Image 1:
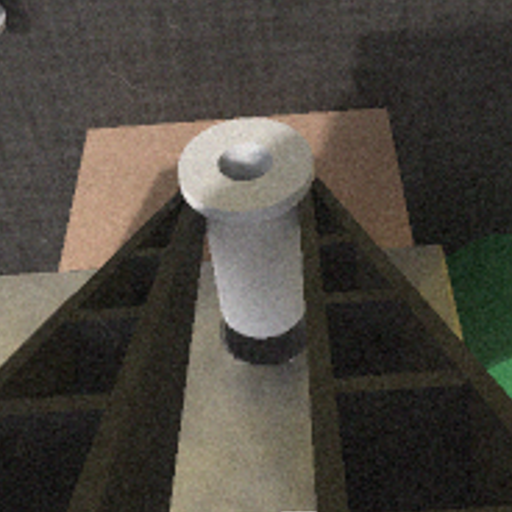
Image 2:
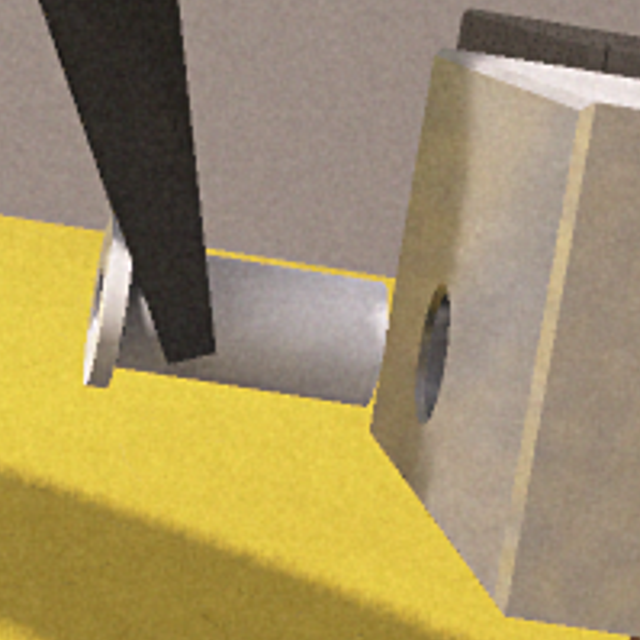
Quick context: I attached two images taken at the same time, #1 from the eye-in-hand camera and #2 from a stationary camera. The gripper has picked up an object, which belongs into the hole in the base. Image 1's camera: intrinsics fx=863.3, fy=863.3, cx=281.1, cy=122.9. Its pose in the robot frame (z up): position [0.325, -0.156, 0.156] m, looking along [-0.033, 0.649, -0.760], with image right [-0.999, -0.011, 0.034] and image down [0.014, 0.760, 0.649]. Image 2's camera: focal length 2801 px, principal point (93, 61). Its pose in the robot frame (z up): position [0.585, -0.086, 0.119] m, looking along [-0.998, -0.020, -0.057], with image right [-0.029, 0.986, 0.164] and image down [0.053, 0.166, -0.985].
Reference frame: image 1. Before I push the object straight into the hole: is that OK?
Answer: Yes. It's lined up and straight, so slide it straight in.
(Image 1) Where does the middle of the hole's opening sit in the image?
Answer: (266, 326)
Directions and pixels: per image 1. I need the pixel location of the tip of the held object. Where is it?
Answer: (263, 301)
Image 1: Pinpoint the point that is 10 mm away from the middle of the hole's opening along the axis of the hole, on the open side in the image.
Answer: (260, 280)
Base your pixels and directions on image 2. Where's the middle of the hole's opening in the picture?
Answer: (432, 354)
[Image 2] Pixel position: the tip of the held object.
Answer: (373, 344)
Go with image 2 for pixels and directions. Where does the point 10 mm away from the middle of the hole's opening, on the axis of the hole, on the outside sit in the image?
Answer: (327, 337)
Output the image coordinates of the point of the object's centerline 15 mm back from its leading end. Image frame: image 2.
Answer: (216, 319)
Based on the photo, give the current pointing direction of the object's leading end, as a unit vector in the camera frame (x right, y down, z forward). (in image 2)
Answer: [0.99, 0.16, 0.06]
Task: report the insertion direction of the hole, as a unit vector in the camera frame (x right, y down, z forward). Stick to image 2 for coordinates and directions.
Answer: [0.99, 0.16, 0.06]
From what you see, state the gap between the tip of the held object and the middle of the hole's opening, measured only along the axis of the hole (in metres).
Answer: 0.0056
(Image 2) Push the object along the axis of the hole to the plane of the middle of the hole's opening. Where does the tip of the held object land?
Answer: (432, 353)
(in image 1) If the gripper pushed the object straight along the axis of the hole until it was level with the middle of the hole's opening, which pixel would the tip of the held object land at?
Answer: (267, 326)
